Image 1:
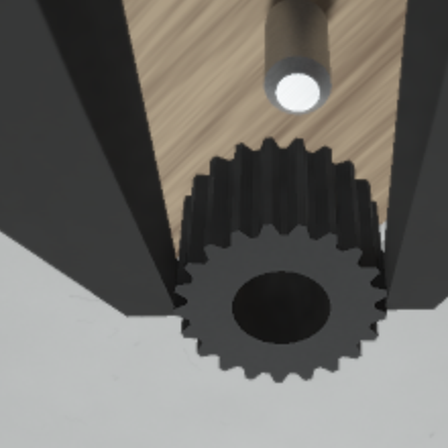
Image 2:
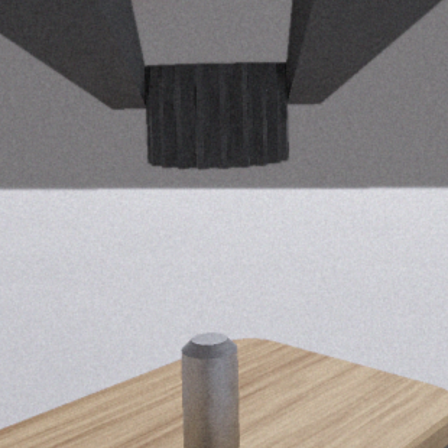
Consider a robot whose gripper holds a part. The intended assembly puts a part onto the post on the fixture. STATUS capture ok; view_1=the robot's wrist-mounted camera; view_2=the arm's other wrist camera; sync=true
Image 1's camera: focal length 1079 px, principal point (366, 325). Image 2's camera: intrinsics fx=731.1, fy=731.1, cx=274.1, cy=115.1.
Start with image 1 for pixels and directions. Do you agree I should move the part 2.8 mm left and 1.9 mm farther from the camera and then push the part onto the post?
No. That move goes the wrong way. Move the part 2.8 mm right and 1.9 mm farther from the camera. Then guide it straight on.
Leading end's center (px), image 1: (280, 219)
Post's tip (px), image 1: (297, 92)
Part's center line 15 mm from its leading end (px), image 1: (281, 290)
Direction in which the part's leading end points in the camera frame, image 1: [-0.06, -0.68, 0.73]
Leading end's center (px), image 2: (218, 160)
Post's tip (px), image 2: (209, 338)
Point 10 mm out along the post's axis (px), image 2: (208, 287)
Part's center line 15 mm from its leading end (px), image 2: (216, 81)
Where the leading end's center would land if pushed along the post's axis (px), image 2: (223, 341)
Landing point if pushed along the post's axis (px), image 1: (280, 82)
